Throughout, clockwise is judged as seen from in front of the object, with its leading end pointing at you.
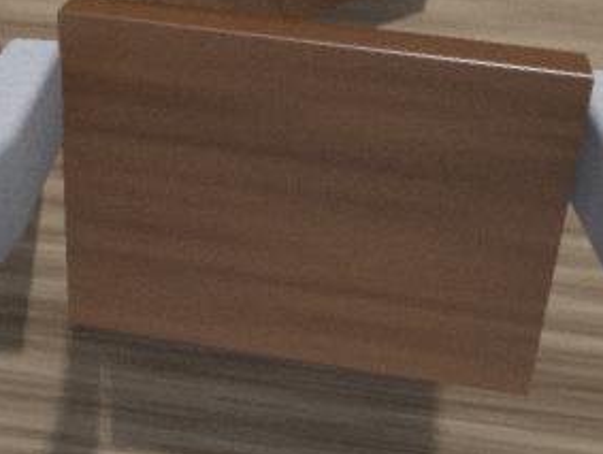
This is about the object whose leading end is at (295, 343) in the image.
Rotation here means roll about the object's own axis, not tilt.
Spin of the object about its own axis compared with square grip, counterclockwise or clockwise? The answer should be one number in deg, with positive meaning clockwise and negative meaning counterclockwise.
-9
